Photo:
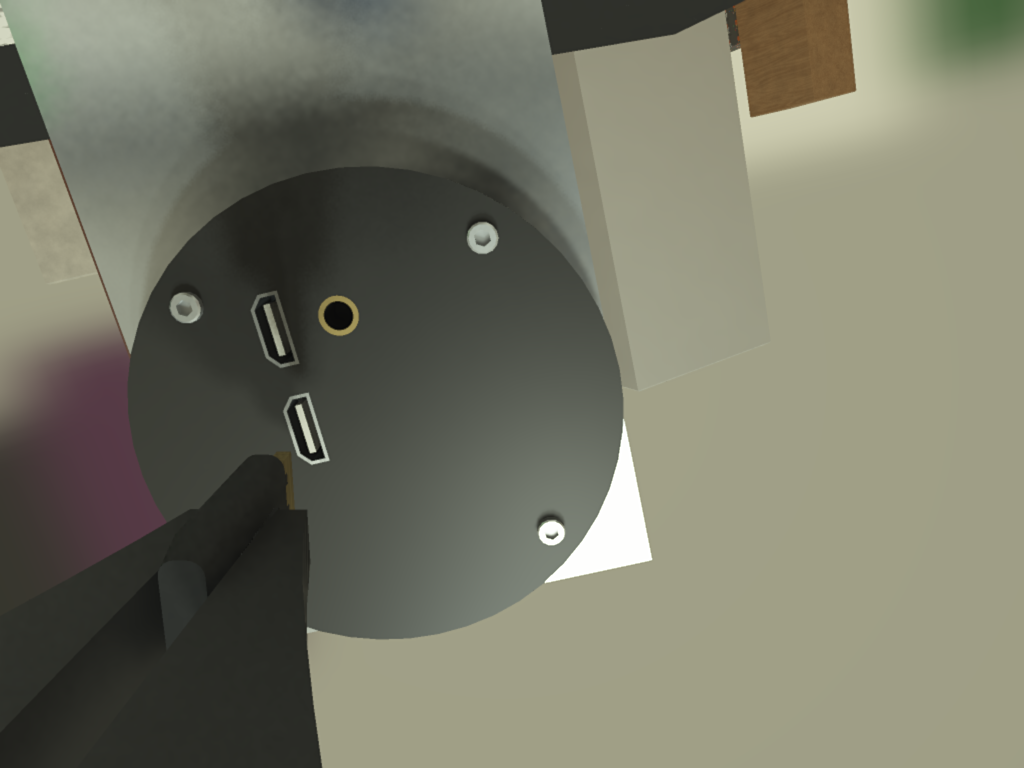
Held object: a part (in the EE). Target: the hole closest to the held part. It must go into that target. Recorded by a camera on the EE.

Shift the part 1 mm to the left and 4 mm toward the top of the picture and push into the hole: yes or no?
No. Roll the part 13.7° anticlockwise, as seen from its rear end. Then make that move, and guide it straight in.
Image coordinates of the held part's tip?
(281, 485)
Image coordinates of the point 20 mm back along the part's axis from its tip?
(246, 534)
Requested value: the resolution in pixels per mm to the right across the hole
4.6
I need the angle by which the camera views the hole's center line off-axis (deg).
23.7°
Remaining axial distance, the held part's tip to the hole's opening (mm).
21 mm
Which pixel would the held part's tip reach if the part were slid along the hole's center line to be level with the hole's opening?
(310, 447)
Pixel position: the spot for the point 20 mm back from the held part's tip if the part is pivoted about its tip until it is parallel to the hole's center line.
(246, 534)
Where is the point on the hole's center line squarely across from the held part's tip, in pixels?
(275, 466)
